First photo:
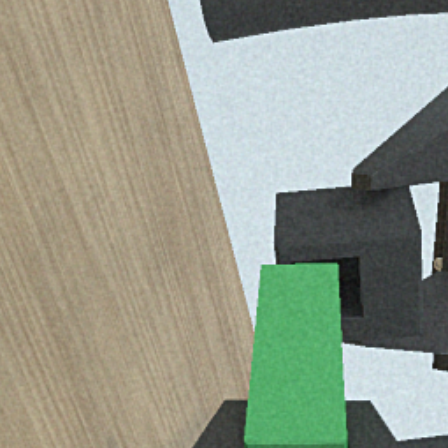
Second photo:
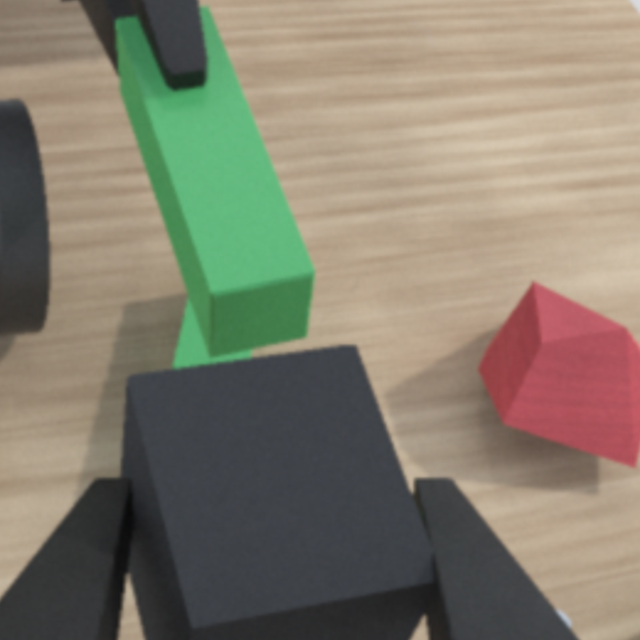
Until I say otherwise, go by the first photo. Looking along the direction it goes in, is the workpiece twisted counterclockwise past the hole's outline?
No.
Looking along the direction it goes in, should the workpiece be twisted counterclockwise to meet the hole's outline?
Yes.
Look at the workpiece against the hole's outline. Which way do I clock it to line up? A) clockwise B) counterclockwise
B
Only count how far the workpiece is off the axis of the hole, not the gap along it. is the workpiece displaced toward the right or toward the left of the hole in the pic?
toward the left
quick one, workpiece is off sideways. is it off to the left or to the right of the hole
to the left
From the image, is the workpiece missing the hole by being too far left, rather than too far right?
Yes
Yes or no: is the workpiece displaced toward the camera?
Yes
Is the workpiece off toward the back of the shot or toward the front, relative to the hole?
Toward the front
